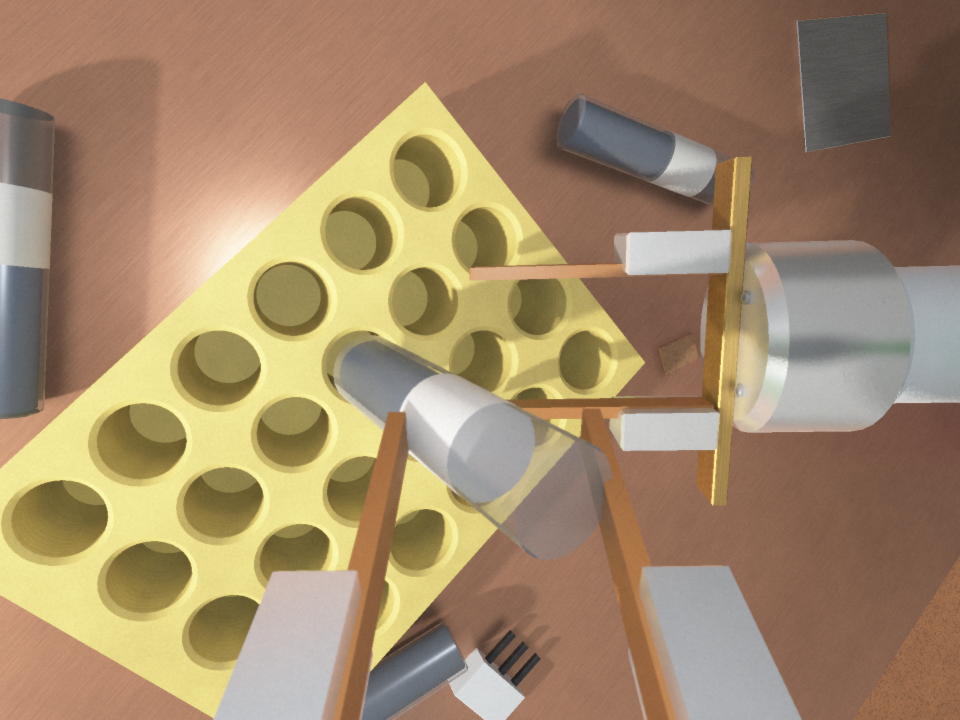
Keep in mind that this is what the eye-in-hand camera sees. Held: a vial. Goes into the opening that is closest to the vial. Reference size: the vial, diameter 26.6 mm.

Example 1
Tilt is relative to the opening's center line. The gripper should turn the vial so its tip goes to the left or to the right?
So the tip goes to the right.
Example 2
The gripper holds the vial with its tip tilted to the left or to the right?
The tip is tilted to the left.
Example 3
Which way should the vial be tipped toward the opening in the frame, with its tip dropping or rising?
dropping
